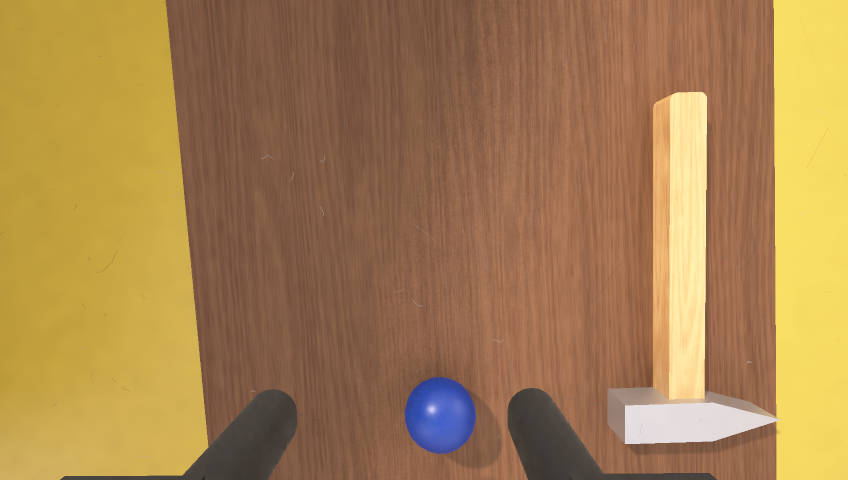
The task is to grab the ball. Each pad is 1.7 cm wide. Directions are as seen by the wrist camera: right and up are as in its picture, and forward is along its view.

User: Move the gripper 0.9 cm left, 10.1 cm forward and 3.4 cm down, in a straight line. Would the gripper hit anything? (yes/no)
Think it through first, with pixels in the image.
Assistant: Path of the gripper's tip: (402, 414) to (395, 398)
Height above the table: 10.7 cm to 0.8 cm
After 8.5 cm, a finger hits the ball at (461, 413).
Answer: yes
